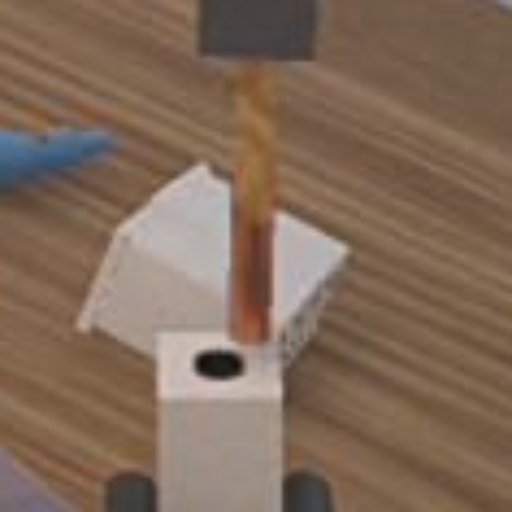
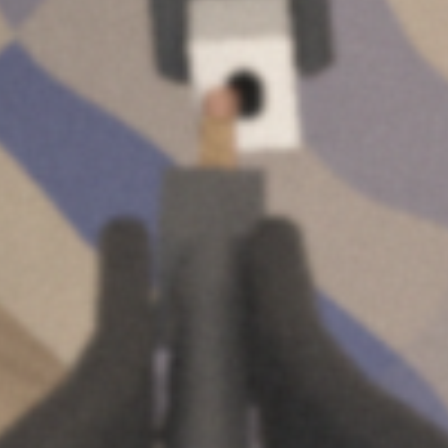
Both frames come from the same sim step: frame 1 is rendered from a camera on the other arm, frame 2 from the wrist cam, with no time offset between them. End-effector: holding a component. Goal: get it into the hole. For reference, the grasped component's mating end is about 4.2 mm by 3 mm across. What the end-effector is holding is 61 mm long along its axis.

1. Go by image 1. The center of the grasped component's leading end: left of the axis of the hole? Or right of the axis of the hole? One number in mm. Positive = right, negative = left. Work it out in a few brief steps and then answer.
Tip at (249, 332), hole at (218, 364)
Gap along the axis ≈ 2.3 mm
Pushed straight in, it lands at (249, 363)
Its miss has a component of 30.2 px right
Scale that way ≈ 14.52 px/mm
Offset = 30.2 / 14.52 = 2.1 mm
Answer: 2.1
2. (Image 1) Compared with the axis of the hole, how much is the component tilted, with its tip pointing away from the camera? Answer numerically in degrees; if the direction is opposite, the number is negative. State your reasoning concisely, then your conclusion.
Tip at (249, 332)
20 mm back along its center line: (257, 53)
If it were straight, that would be at (251, 51)
The difference has a component of 2.2 px closer to the camera
At about 5.0 px/mm, that's 2.2 / 5.0 = 0.4 mm
Its tail end leans asin(0.4 / 20) = 1° that way, so its tip points farther from the camera
Answer: 1
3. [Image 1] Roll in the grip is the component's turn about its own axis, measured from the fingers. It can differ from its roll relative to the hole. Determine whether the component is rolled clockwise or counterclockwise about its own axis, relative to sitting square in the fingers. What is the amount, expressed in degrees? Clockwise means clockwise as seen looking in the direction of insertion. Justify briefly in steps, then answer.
Across its tip, its midline runs from (227, 331) to (271, 333)
Square in the fingers, that would run from (227, 331) to (271, 333)
So it's rolled about 0°
Answer: 0°
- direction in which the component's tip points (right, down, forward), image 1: [-0.02, 0.98, 0.19]
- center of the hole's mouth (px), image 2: (244, 95)
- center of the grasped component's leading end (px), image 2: (220, 109)
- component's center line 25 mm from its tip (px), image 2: (214, 244)
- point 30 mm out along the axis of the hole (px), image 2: (250, 266)
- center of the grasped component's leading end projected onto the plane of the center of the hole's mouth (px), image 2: (220, 97)
